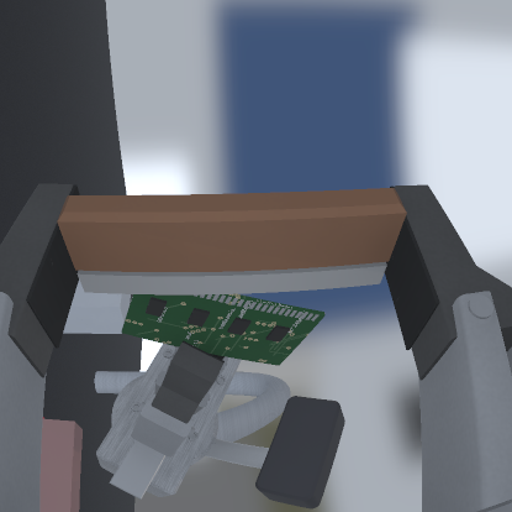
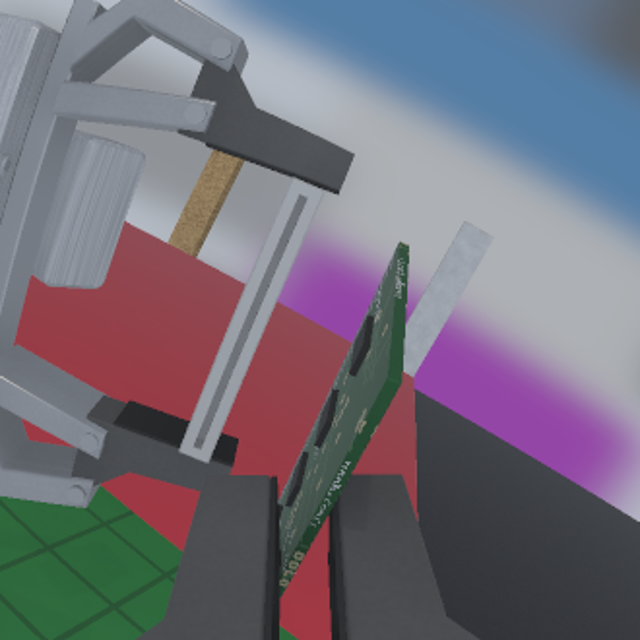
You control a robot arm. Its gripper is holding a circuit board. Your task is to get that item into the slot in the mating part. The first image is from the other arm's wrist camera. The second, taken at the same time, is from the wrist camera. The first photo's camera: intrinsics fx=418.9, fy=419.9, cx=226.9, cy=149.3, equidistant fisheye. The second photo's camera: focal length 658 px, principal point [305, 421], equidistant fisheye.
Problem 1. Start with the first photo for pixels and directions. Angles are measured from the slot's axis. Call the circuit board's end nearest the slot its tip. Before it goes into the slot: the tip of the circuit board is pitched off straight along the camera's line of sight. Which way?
Away from the lens

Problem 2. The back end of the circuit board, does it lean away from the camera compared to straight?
No

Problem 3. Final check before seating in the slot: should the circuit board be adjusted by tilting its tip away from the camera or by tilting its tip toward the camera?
It should be adjusted by tilting its tip 3° toward the camera.

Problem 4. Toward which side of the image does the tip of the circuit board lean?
Right

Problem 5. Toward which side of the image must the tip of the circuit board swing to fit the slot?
Left

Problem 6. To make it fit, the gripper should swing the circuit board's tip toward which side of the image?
Left

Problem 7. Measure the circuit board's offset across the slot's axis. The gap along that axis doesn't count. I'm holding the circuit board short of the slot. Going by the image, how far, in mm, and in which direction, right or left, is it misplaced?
1.4 mm, right

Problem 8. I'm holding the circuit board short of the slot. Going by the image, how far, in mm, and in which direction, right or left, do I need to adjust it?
1.4 mm, left

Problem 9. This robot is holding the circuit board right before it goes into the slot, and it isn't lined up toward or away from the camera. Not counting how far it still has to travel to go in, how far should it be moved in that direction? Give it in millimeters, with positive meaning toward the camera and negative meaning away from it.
+17.8 mm

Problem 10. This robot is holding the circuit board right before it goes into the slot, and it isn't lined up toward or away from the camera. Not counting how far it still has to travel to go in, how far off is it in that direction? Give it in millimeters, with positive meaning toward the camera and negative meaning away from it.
-17.8 mm
